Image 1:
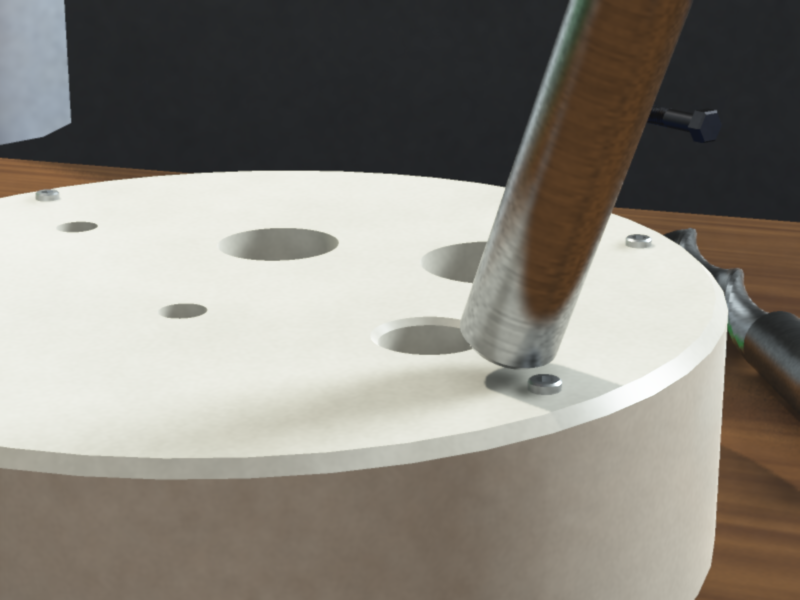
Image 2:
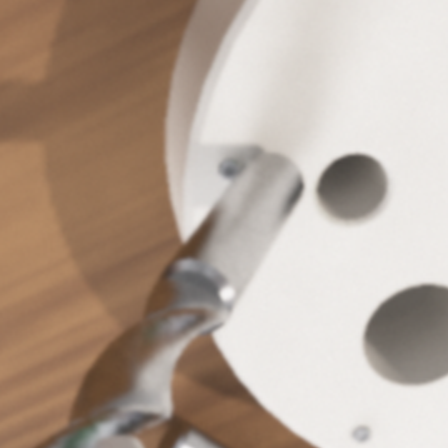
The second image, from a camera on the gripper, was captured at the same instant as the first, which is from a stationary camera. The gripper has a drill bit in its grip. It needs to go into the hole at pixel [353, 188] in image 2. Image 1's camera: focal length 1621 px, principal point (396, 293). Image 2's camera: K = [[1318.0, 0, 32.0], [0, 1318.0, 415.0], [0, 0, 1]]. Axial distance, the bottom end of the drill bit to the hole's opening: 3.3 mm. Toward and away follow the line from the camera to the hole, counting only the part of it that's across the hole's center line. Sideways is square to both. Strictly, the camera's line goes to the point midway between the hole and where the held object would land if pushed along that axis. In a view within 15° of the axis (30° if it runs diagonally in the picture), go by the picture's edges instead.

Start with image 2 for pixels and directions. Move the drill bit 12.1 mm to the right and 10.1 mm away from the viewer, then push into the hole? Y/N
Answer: No. Swing the drill bit's tail end 19° to the right and 12° away from the viewer, pivoting on its leading end. Then make that move, and slide it straight in.

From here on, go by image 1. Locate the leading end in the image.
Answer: (506, 344)

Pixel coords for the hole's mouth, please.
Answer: (429, 335)

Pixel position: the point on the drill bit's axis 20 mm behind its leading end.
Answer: (556, 205)

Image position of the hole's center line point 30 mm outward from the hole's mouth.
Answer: (429, 103)

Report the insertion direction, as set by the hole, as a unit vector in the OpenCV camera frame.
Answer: [0.01, 0.95, 0.30]

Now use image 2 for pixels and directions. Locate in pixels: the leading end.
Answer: (272, 182)

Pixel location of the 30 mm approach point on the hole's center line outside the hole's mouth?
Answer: (392, 254)

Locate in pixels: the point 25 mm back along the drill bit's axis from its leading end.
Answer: (238, 232)

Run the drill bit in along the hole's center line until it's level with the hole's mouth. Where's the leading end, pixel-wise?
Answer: (269, 176)

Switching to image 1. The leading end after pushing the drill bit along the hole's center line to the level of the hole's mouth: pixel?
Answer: (505, 369)

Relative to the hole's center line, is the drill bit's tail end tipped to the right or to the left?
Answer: Right

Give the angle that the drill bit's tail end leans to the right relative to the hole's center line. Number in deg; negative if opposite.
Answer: 15
